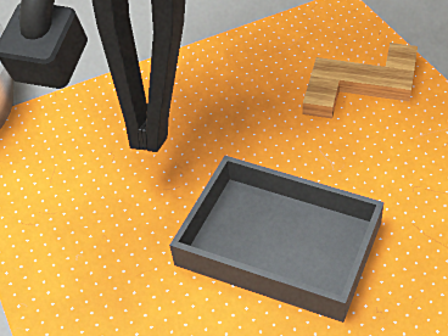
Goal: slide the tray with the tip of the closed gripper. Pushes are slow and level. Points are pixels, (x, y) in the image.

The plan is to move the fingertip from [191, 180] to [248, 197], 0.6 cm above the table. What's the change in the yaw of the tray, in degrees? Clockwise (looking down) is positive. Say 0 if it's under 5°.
11
